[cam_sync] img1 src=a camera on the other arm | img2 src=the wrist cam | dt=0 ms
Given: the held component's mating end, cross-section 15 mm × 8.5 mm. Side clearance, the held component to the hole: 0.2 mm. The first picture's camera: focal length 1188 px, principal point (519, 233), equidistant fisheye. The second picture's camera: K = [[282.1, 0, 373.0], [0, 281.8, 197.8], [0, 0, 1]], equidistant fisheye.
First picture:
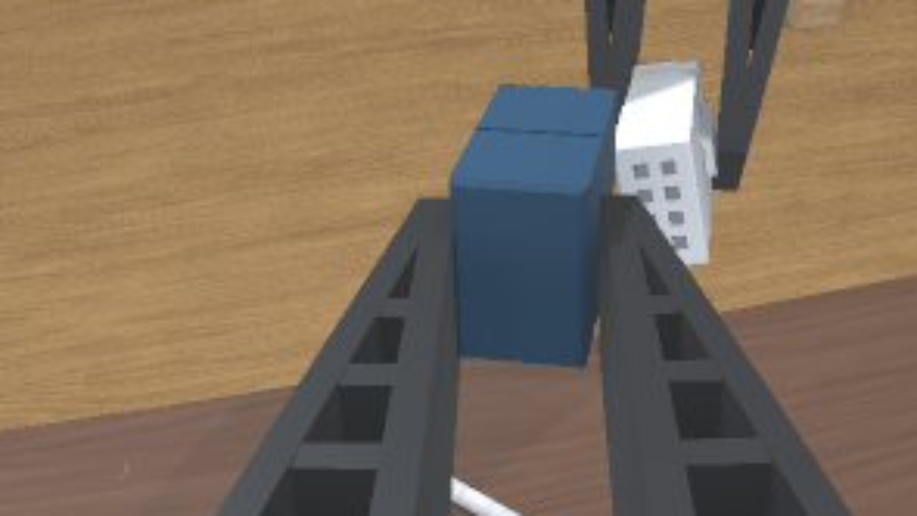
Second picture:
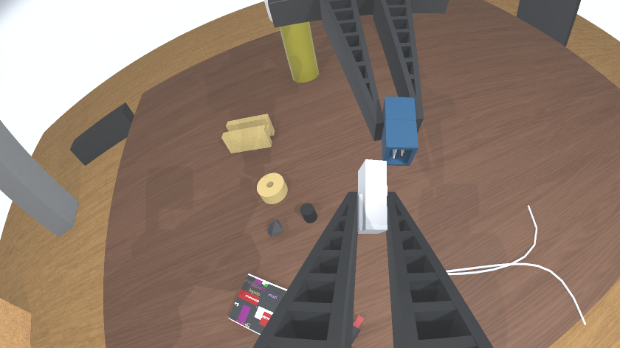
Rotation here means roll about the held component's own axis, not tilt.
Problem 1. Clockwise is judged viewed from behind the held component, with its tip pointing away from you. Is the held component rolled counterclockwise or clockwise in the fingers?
clockwise
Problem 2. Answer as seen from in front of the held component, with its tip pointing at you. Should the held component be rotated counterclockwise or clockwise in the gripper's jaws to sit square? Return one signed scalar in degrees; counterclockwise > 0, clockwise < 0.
-14
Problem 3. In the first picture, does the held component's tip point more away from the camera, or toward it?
toward
